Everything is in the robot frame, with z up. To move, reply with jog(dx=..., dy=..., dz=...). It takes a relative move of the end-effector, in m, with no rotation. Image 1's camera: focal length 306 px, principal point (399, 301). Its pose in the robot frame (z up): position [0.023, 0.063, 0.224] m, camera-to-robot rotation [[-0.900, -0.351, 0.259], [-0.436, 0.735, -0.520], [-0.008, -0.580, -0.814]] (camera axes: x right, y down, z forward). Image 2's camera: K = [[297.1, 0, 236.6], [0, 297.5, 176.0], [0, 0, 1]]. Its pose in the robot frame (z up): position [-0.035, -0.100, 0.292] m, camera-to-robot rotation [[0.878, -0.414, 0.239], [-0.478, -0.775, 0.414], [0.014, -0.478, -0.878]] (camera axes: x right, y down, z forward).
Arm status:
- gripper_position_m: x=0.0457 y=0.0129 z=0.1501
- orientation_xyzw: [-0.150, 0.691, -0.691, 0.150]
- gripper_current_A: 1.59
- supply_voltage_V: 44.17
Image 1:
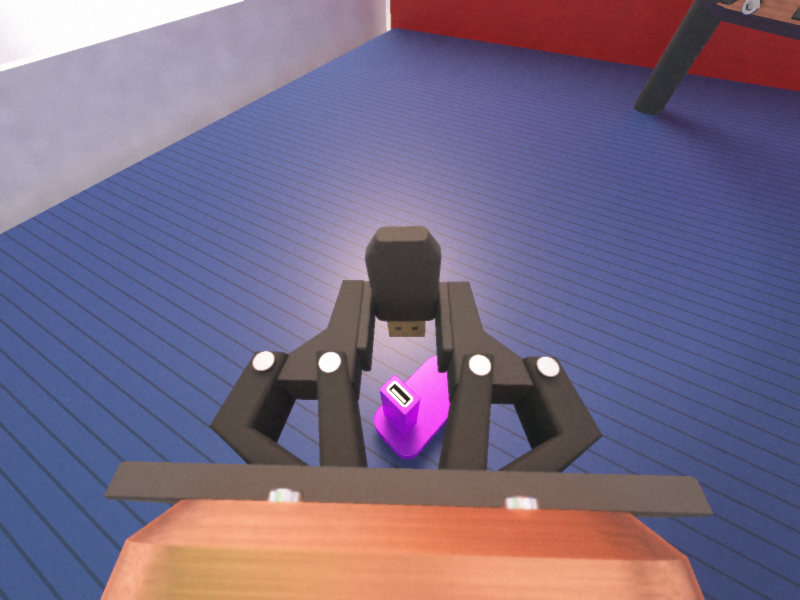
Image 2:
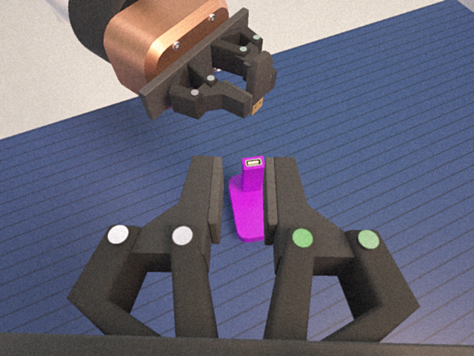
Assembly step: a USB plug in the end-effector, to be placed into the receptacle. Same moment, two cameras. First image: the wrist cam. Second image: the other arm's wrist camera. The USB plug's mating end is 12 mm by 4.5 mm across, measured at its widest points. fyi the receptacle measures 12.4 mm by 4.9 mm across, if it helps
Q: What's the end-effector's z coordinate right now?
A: 0.1501 m
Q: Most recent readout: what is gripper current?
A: 1.59 A
